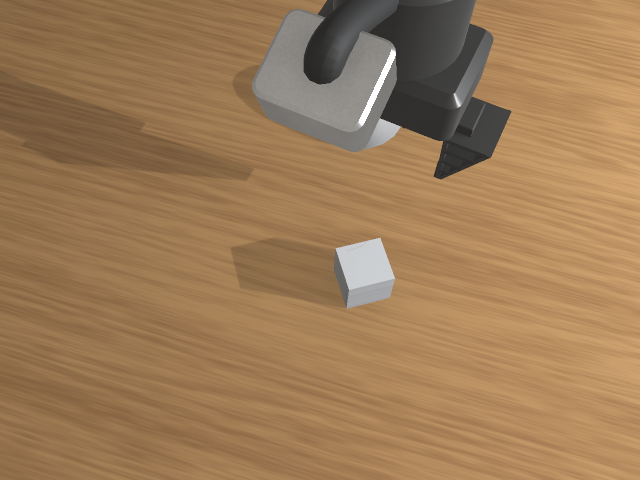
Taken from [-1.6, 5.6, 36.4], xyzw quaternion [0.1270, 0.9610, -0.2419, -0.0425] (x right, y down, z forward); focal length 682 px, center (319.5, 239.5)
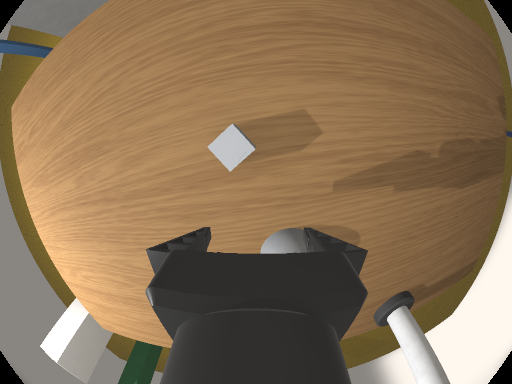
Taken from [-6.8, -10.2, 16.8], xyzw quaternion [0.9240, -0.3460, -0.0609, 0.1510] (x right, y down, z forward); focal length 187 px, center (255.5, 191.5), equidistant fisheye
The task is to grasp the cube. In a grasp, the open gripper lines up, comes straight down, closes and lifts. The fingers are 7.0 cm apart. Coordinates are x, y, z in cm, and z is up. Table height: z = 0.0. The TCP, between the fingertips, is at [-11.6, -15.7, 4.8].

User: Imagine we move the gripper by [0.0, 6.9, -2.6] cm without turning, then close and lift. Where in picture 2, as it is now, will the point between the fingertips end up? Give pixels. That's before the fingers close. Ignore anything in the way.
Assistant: [201, 158]

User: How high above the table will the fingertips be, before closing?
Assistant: 2.2 cm

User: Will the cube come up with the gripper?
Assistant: No

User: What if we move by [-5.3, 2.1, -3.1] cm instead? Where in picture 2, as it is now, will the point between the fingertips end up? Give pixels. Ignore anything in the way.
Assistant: [201, 232]

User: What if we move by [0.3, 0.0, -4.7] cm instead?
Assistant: [259, 206]

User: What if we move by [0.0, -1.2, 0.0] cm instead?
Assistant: [267, 243]

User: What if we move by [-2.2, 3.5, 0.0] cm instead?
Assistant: [203, 217]

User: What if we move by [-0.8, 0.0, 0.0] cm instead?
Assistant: [249, 239]

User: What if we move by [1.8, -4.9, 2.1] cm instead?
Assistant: [318, 275]
